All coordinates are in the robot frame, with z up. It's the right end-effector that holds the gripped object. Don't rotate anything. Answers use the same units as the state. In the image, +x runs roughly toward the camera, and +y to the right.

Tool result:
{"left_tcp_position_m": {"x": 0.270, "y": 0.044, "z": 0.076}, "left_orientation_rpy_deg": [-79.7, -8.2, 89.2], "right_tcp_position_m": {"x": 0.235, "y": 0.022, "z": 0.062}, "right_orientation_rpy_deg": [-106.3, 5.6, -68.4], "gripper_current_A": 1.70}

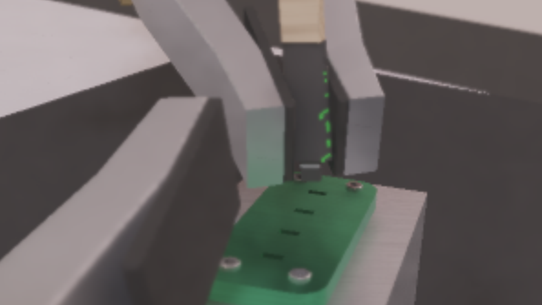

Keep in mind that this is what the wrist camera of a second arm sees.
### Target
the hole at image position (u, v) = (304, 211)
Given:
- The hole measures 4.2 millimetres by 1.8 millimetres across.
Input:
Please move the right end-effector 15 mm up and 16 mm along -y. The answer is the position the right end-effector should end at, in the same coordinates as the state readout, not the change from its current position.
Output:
{"x": 0.235, "y": 0.006, "z": 0.077}
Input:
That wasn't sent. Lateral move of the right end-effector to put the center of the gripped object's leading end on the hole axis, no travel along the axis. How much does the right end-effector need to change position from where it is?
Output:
{"x": -0.007, "y": -0.002, "z": 0.000}
